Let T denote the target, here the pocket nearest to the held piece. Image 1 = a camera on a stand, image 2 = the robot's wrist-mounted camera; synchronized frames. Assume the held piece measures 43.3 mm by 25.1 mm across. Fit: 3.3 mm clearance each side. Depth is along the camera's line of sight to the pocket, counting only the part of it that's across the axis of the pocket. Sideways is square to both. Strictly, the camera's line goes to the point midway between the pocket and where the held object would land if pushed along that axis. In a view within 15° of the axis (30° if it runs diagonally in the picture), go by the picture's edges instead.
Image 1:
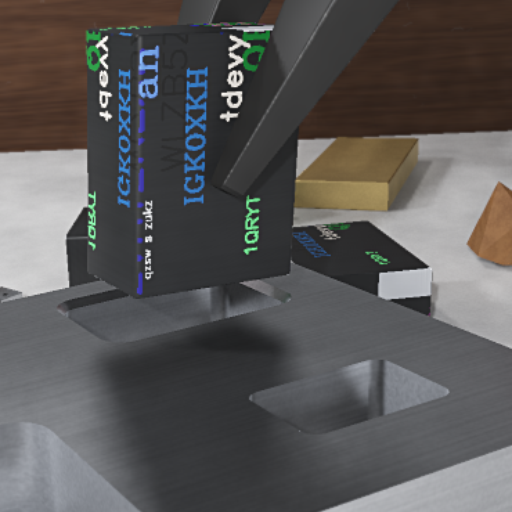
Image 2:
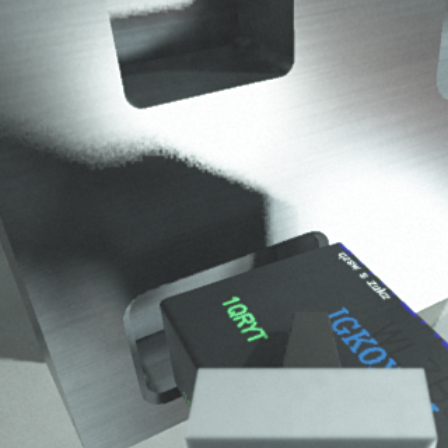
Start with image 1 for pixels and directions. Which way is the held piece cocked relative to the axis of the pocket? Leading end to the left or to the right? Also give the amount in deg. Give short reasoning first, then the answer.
Leading end at (188, 273)
50 mm back along its center line: (194, 61)
If it were straight, that would be at (181, 63)
The difference has a component of 13.2 px to the right
At about 4.45 px/mm, that's 13.2 / 4.45 = 3.0 mm
Its back end leans asin(3.0 / 50) = 3° that way, so its leading end points to the left
Final answer: Left, 3°
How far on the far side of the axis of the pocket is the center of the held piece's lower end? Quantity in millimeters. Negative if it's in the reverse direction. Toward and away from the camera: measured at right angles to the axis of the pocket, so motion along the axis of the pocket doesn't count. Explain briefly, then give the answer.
Image 1: leading end at (188, 273), pocket at (173, 301)
Image 2: leading end at (259, 311), pocket at (238, 317)
Let g be the gap along the axis, d the offset away from image 1's camera, and s the offset to the right in image 1
s ≈ 4.1 mm
In image 1 it looks 6.7 mm out along the axis: 0.94 g + 0.34 d = 6.7
In image 2 it looks 4.4 mm across the axis (right is positive): -0.82 d - 0.57 s = 4.4
Solving: g = 10.1 mm, d = -8.2 mm
Final answer: -8.2
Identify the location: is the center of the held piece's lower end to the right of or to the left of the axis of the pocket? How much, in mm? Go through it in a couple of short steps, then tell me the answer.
Leading end at (188, 273), pocket at (173, 301)
Gap along the axis ≈ 10.1 mm
Pushed straight in, it lands at (189, 312)
Its miss has a component of 16.3 px to the right
Scale that way ≈ 4.01 px/mm
Offset = 16.3 / 4.01 = 4.1 mm
Final answer: Right, 4.1 mm
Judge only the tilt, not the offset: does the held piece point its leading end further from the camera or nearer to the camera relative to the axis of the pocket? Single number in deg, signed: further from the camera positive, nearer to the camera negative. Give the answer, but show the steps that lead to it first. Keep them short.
If it were straight, the held piece would be seen about 72° from end-on
It's seen about 74° from end-on
Its back end leans 74 - 72 = 2° further from the camera, so its leading end points nearer to the camera
Final answer: -2
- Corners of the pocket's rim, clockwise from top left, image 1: (58, 305), (221, 267), (291, 298), (115, 342)
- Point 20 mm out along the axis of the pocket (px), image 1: (169, 225)
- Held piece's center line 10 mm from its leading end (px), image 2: (279, 338)
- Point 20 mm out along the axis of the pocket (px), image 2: (280, 367)
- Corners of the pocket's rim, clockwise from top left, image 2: (128, 305), (323, 233), (322, 327), (152, 403)
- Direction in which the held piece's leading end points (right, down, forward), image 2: [-0.49, -0.54, 0.69]
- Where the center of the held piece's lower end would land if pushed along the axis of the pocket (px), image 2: (238, 288)
